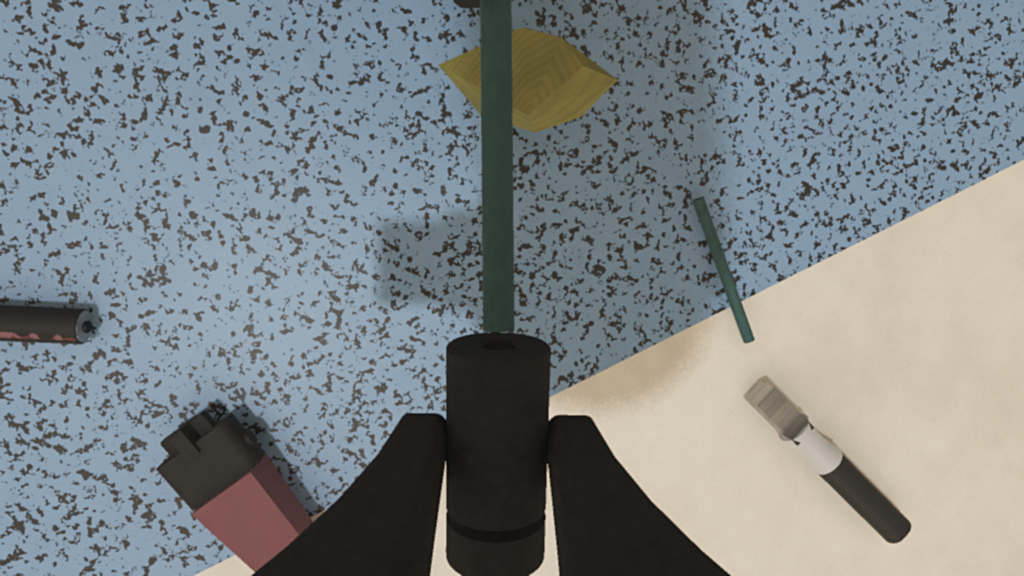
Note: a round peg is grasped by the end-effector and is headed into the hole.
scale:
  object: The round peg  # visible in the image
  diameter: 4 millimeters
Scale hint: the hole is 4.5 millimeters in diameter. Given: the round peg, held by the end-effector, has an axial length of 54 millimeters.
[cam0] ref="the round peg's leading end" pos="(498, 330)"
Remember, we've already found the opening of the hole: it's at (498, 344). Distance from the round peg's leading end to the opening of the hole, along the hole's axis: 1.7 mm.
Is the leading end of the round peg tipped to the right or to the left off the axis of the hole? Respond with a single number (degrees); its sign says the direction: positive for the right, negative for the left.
1
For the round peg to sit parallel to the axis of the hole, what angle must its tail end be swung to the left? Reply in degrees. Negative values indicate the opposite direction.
-1
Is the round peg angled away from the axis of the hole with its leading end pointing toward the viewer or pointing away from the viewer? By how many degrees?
toward, 11°
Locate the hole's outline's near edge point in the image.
(498, 349)
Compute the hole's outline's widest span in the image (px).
35 px
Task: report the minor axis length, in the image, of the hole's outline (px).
9 px
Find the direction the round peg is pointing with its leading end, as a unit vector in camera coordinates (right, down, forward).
[0.01, 1.00, -0.01]
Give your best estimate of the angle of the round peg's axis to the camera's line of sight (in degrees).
87°
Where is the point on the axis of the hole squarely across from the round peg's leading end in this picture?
(498, 331)
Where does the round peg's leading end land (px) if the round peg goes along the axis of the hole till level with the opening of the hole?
(498, 344)
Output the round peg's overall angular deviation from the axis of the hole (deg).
11°
